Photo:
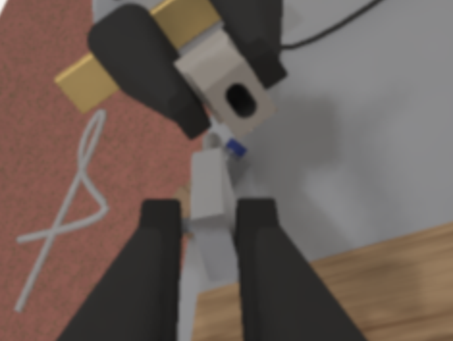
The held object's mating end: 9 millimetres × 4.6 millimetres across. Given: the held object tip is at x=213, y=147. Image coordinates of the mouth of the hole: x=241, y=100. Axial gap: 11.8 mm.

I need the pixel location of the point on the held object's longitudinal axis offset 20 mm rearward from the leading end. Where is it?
x=215, y=196

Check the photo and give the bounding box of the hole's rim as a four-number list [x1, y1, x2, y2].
[225, 83, 256, 117]

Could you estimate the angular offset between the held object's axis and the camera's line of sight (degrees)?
31

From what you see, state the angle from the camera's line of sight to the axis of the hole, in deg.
26

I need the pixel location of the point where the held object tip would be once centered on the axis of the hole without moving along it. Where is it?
x=255, y=117

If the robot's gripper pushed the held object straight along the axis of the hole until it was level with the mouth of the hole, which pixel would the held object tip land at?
x=202, y=129

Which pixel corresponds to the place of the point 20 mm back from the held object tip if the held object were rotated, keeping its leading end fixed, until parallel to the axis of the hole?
x=238, y=184

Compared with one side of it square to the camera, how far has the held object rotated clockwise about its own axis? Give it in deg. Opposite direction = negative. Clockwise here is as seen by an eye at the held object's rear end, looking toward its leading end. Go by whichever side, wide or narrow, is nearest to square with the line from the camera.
-12

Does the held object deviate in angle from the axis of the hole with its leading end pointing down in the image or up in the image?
up

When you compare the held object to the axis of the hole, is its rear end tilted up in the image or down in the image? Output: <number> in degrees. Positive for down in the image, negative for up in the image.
7

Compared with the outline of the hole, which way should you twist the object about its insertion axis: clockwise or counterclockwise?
Twist it counterclockwise.

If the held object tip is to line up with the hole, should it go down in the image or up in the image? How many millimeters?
7 mm up

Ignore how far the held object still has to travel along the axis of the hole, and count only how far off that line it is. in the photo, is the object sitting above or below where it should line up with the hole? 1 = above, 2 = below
2

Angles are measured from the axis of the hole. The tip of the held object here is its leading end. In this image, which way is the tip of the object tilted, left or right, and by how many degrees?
Right, 14 degrees

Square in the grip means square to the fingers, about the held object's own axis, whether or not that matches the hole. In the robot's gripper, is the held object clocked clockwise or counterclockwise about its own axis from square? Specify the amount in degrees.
13° counterclockwise

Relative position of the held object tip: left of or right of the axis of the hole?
left

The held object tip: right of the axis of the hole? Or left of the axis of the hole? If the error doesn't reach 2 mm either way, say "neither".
left
